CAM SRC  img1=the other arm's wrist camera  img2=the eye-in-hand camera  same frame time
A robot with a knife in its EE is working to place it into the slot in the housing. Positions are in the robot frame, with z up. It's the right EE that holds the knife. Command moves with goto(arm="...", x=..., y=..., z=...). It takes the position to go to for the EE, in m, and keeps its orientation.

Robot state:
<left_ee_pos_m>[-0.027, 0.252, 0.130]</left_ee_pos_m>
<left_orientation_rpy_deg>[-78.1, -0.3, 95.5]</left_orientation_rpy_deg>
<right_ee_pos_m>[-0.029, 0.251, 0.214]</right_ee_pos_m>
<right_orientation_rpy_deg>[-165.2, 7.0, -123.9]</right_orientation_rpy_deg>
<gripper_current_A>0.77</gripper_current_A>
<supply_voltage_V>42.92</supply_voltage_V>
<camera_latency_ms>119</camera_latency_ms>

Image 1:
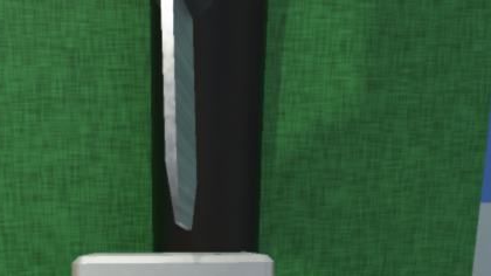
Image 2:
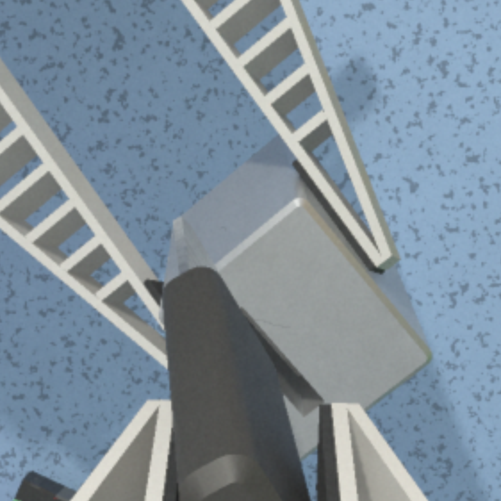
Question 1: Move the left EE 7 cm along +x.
goto(arm="left", x=0.043, y=0.252, z=0.130)
